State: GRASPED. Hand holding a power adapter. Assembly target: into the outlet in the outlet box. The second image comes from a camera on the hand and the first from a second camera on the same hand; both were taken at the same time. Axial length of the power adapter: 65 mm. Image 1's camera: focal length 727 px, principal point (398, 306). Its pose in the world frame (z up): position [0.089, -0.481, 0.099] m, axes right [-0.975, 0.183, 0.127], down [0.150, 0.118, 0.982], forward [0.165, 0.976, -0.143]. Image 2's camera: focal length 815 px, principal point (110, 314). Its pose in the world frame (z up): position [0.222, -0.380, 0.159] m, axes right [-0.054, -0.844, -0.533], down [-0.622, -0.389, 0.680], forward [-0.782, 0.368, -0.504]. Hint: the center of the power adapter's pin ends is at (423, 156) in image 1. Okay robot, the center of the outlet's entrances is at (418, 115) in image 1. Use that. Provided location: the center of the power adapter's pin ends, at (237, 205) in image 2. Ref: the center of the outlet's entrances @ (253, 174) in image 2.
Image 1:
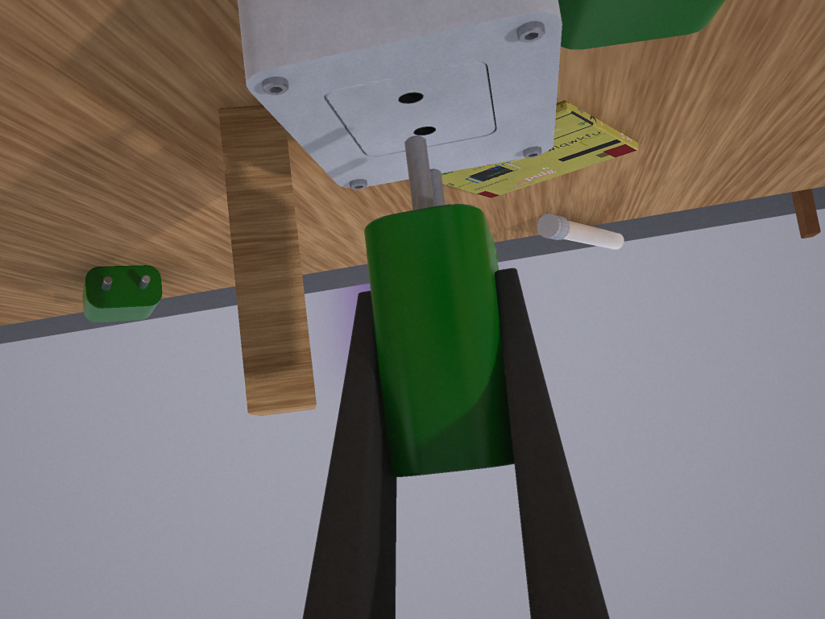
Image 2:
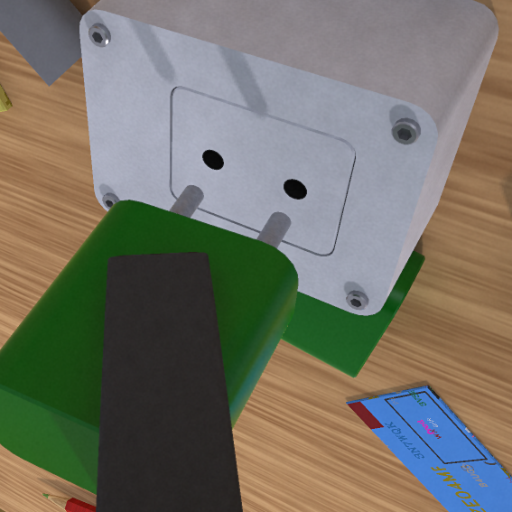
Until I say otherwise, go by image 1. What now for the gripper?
Tilt the power adapter's rear end 3° away from the camera, pivoting on its leading end. Shift the power adapter 1 mm away from the camera. Then guide it straight in.
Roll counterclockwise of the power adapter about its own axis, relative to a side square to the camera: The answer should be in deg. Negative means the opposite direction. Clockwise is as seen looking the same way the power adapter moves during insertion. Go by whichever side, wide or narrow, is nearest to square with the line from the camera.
8
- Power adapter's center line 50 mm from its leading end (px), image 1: (453, 390)
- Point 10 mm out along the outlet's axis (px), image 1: (424, 159)
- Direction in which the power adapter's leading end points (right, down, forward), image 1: [-0.11, -0.97, 0.19]
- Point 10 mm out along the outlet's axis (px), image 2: (231, 203)
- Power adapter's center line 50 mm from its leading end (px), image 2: (119, 387)
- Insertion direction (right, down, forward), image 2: [0.53, -0.68, 0.50]
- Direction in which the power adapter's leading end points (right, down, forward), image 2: [0.49, -0.70, 0.53]
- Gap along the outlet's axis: 10 mm
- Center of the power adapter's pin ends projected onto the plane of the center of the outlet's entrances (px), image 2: (258, 176)
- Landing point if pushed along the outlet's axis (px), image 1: (417, 113)
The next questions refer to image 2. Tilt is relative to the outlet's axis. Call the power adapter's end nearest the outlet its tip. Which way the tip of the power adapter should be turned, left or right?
It should be turned to the right.
